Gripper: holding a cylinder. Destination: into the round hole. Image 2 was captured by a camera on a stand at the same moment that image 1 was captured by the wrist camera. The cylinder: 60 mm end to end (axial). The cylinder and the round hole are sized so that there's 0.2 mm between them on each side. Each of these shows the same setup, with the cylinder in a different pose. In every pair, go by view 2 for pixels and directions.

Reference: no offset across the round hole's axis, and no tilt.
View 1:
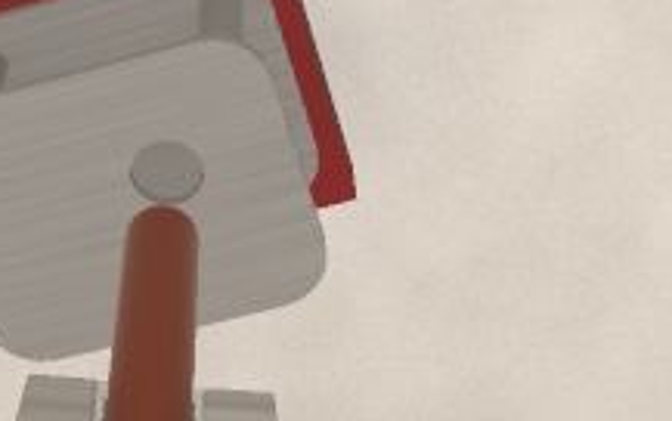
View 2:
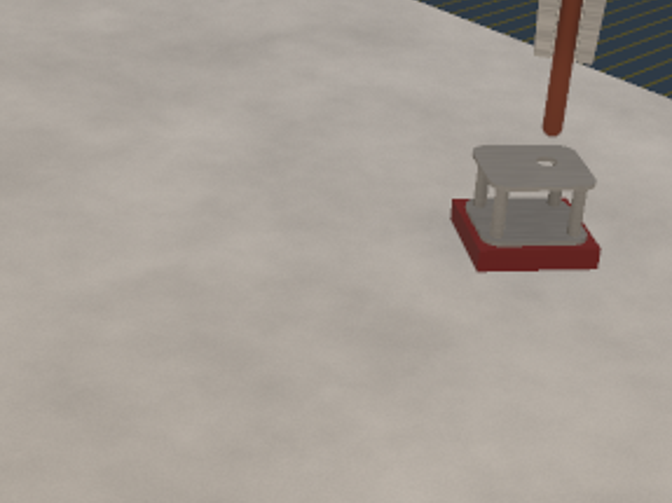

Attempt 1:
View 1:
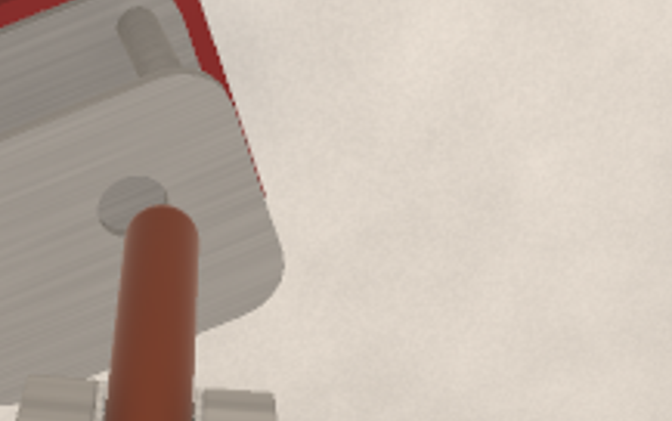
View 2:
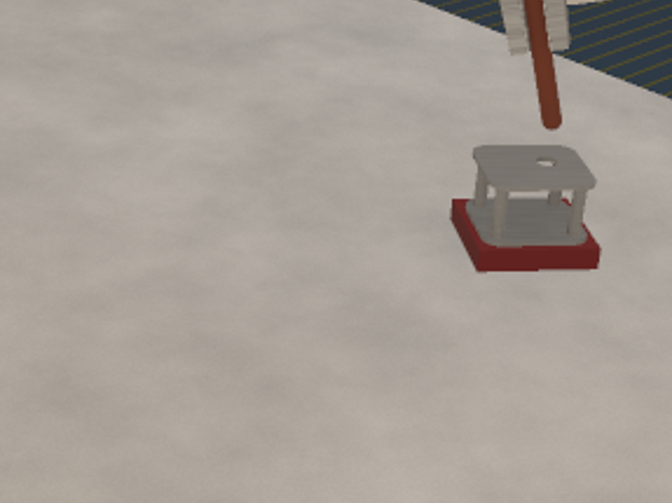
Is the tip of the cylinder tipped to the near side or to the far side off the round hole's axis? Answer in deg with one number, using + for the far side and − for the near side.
-1
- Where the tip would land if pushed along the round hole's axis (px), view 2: [549, 156]

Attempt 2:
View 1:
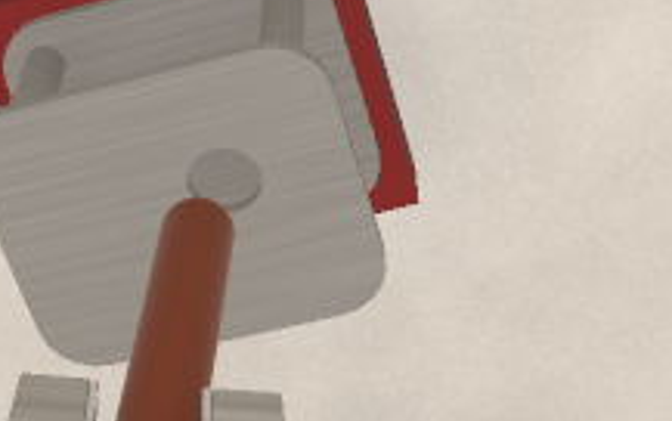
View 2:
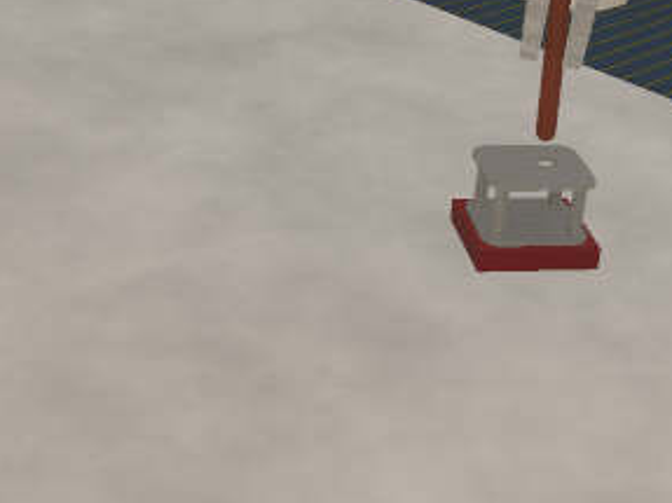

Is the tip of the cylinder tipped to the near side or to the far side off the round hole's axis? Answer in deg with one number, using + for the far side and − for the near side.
+1
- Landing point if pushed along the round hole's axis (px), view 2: [541, 159]

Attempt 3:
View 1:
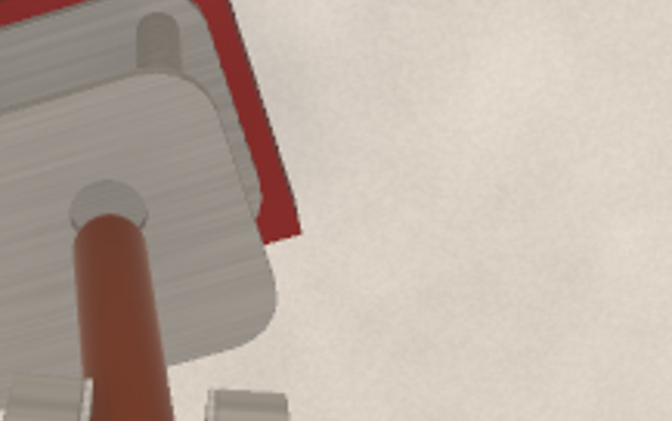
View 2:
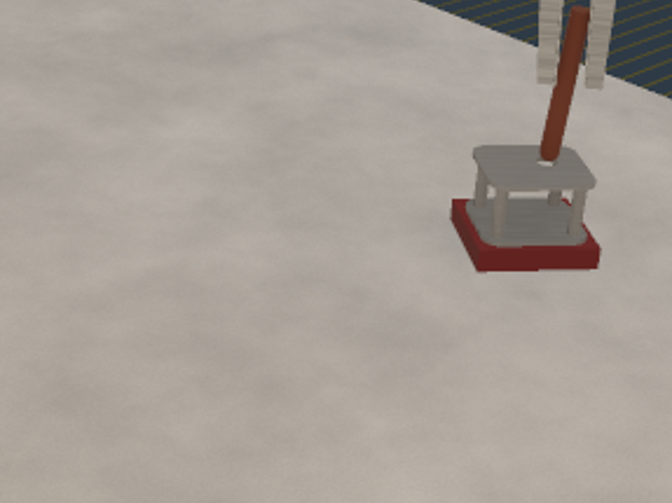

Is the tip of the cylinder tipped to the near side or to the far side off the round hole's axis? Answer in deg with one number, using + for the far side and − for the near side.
-1
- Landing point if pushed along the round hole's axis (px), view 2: [547, 163]

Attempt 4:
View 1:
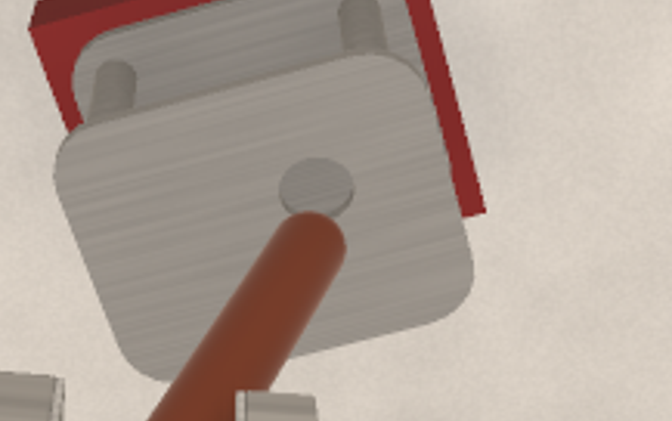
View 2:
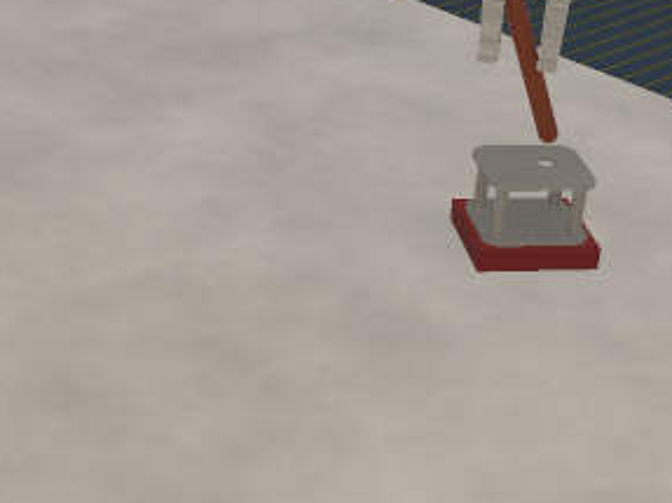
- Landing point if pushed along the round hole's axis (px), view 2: [547, 161]

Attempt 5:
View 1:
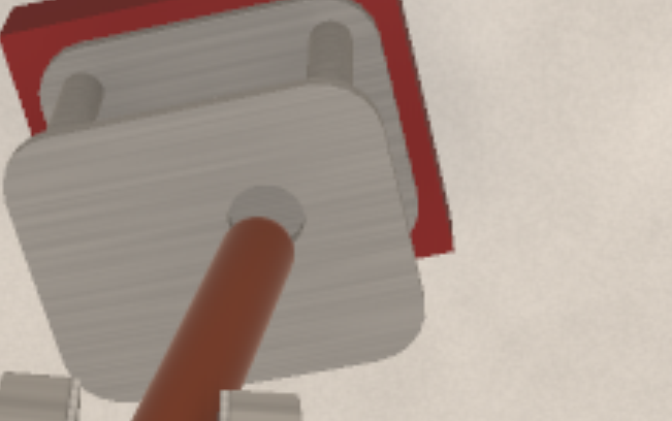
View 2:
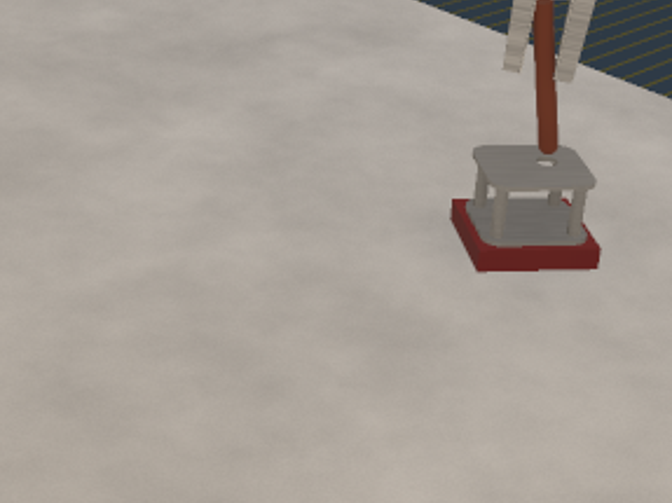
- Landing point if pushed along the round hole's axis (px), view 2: [547, 161]
